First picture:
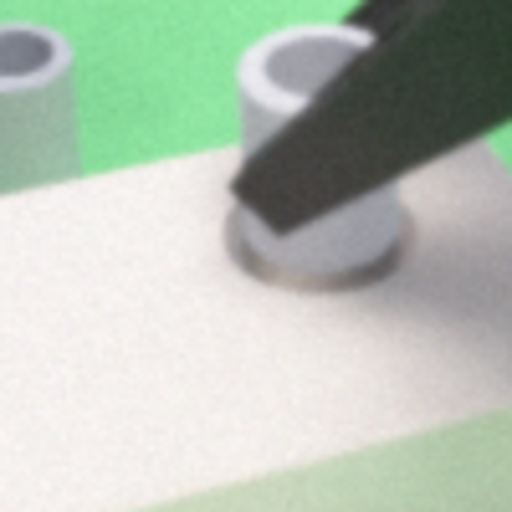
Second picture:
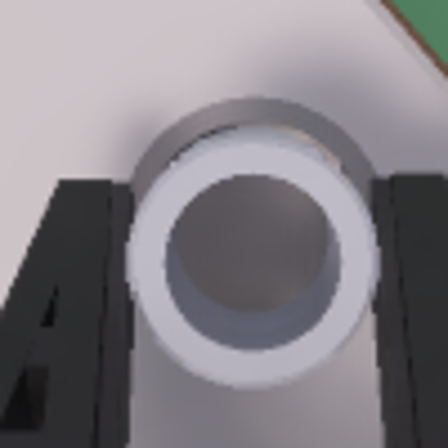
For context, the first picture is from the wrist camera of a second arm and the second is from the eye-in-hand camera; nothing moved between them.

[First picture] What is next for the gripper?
It's lined up and straight, so guide it straight in.
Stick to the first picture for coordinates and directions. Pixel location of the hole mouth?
(319, 231)
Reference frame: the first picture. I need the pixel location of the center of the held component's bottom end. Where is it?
(320, 222)
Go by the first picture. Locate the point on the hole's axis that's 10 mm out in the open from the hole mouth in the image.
(319, 156)
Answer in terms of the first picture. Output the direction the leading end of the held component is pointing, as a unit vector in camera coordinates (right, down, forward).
[0.01, 0.85, 0.53]
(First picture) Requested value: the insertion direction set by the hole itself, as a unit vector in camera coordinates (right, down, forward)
[0.01, 0.85, 0.53]
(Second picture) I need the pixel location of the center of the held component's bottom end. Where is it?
(252, 236)
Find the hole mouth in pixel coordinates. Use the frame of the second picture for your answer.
(254, 232)
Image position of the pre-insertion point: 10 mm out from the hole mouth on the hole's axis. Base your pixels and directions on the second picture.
(254, 244)
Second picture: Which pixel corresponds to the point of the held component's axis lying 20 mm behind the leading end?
(253, 262)
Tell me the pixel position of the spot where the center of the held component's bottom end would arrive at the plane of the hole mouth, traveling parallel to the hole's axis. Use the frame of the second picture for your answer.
(252, 234)
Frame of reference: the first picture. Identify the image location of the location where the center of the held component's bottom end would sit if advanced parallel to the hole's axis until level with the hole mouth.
(320, 232)
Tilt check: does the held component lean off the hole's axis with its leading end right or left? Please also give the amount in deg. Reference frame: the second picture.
0°
